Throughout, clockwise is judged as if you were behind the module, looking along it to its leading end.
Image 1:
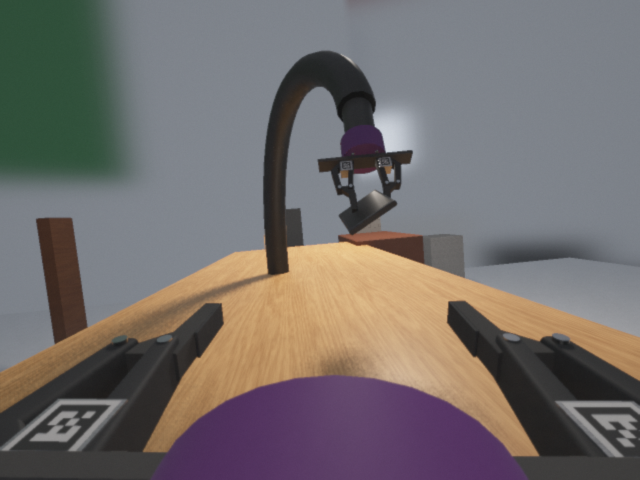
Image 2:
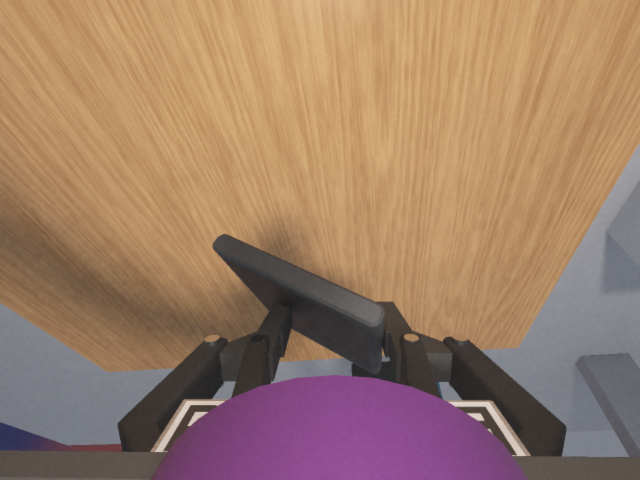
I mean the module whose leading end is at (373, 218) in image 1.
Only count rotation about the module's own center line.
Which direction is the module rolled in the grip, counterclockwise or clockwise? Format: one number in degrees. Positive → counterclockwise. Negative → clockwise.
-29
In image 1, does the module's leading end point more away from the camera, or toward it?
toward
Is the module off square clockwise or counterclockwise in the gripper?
clockwise
